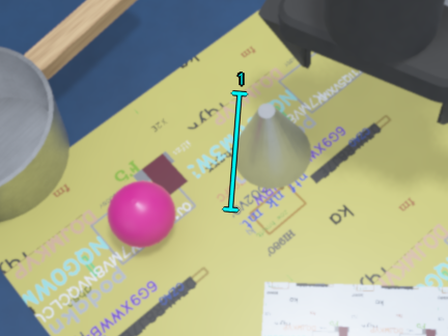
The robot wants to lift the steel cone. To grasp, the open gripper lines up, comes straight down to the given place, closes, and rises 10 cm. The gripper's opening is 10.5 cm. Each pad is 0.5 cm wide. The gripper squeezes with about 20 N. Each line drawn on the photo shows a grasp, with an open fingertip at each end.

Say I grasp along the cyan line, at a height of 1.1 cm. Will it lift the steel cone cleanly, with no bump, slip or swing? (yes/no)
no
